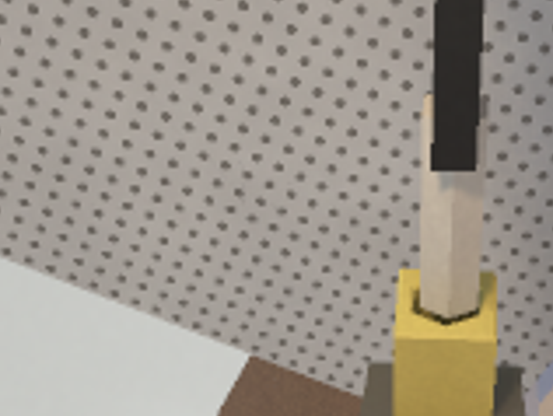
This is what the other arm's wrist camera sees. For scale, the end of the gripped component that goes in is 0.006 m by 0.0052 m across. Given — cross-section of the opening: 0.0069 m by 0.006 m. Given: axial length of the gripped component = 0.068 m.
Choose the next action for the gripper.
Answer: It's lined up and straight, so slide it straight in.
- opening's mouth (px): x=446, y=300
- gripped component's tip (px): x=448, y=298
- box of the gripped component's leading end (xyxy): [419, 279, 477, 318]
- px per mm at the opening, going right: 11.0
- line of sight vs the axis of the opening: 52°
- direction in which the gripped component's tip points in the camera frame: [-0.03, 0.74, 0.68]

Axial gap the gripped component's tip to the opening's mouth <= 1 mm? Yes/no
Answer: yes
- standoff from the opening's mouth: 0.3 mm
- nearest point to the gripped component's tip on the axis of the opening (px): x=446, y=297
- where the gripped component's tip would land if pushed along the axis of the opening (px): x=448, y=301
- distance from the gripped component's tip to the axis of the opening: 0.3 mm
